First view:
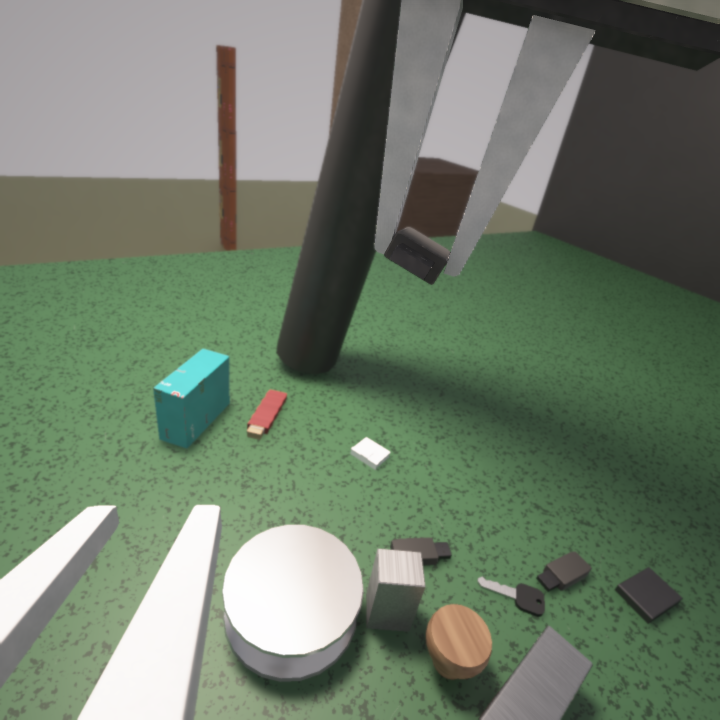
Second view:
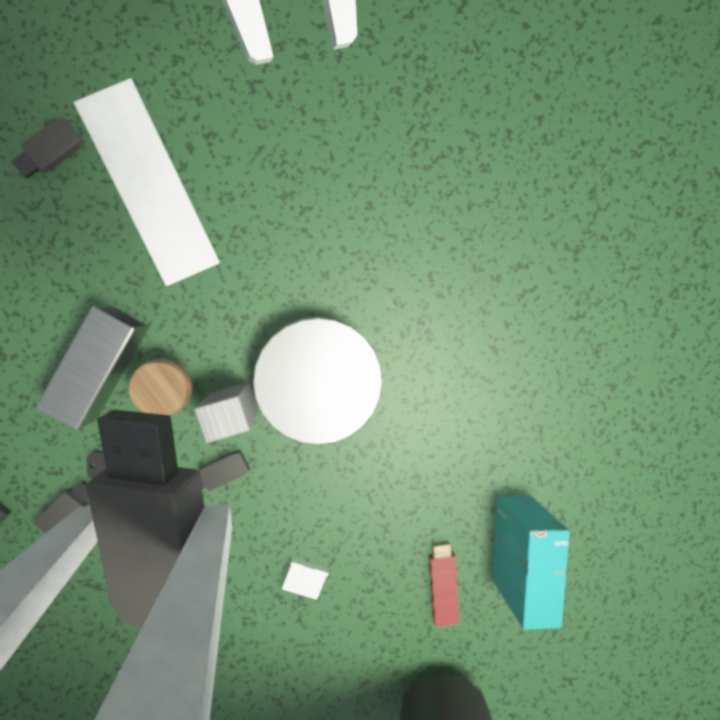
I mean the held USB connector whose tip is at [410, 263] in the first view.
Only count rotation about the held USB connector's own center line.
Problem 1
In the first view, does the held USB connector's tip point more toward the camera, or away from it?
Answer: toward

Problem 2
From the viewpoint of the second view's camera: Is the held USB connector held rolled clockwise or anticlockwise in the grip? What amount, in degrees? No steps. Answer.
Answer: 13° clockwise

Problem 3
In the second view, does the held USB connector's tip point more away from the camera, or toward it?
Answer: toward
